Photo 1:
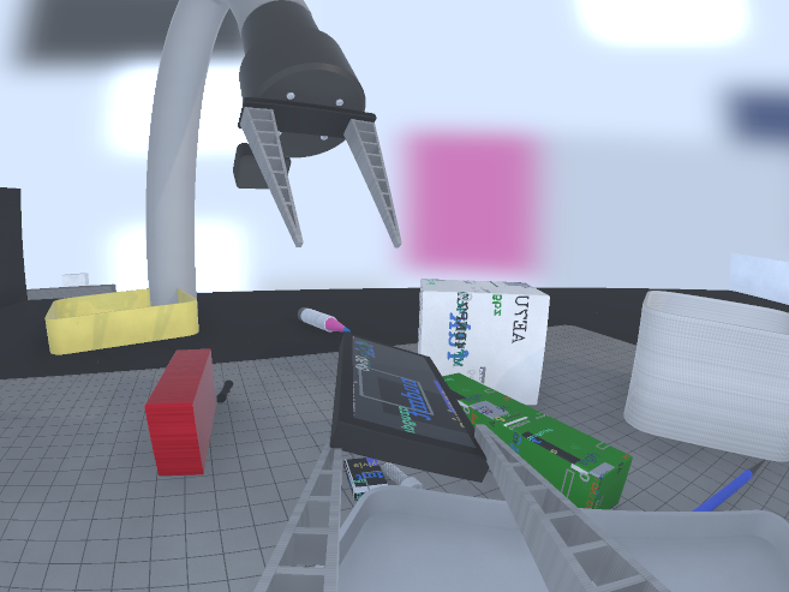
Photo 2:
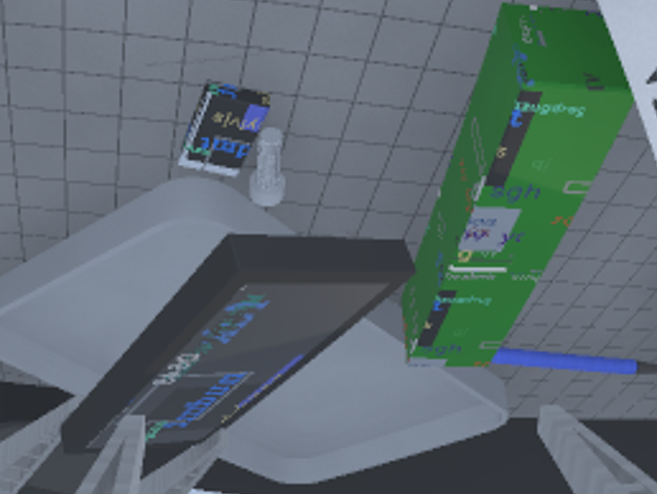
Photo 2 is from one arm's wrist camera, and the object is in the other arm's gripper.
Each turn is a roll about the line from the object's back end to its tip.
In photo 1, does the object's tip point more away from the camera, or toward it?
away

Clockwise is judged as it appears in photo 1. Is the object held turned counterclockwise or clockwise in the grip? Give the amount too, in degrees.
17.1° clockwise

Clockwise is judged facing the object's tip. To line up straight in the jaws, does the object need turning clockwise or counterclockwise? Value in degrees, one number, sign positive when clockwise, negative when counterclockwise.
+17.1

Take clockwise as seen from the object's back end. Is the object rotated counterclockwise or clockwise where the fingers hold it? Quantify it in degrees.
17.1° clockwise
